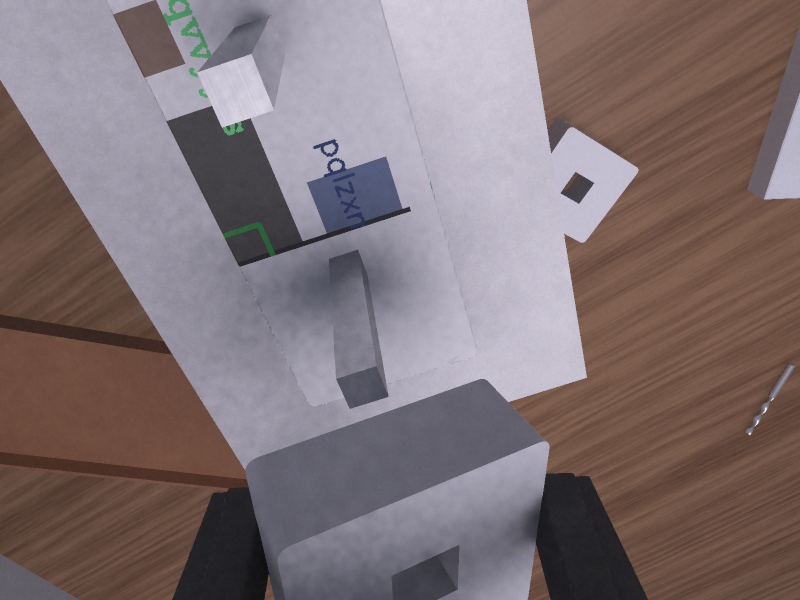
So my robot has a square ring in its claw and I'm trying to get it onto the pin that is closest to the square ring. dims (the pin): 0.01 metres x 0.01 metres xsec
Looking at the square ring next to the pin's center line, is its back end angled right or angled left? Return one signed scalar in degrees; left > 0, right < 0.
-19
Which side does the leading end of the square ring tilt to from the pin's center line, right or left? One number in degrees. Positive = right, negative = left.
-19
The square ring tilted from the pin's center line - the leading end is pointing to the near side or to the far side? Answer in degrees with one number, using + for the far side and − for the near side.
-1
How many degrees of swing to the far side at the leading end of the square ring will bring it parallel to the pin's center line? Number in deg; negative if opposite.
1
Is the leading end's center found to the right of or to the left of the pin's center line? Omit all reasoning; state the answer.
Right
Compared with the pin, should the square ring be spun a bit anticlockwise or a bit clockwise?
anticlockwise
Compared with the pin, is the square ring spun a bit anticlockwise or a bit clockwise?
clockwise
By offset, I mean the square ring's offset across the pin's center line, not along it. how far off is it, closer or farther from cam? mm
farther, 3.0 mm
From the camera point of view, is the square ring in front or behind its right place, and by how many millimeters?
Behind, 3.0 mm
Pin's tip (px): [362, 388]
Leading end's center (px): [381, 504]
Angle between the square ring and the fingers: 24°
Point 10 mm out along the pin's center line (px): [366, 416]
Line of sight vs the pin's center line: 39°
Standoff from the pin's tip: 32.8 mm
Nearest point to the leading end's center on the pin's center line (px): [375, 494]
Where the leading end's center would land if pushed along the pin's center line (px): [367, 397]
